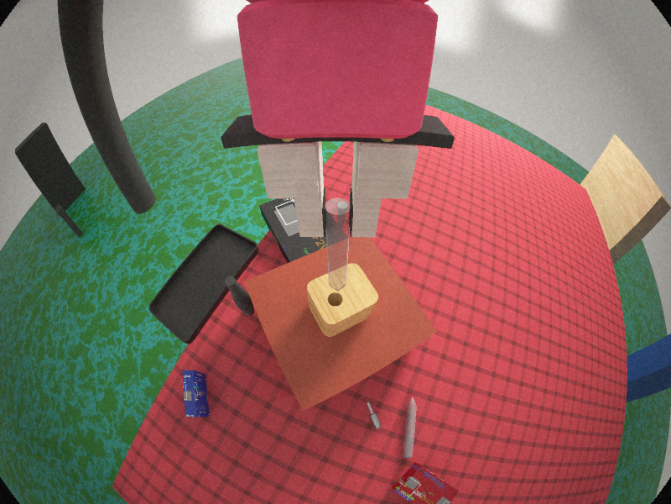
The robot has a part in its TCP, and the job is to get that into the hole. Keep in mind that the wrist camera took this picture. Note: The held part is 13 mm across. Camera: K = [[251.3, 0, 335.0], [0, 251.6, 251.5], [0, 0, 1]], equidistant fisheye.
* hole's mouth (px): x=335, y=299
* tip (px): x=337, y=289
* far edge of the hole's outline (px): x=336, y=292
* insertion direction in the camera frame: [-0.06, 0.55, 0.83]
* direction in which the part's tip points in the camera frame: [0.01, 0.62, 0.78]
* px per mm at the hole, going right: 1.1
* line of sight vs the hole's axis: 23°
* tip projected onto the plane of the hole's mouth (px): x=334, y=306
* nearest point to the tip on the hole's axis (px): x=337, y=281
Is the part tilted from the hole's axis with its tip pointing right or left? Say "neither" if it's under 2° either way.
right
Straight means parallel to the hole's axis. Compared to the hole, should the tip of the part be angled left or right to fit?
Left.
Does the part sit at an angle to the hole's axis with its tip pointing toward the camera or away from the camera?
toward
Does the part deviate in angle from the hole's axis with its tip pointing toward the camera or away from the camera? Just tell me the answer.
toward
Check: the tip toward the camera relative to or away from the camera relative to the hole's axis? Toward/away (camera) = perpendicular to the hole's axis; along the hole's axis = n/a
toward
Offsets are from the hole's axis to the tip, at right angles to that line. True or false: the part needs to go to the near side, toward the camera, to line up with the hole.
False
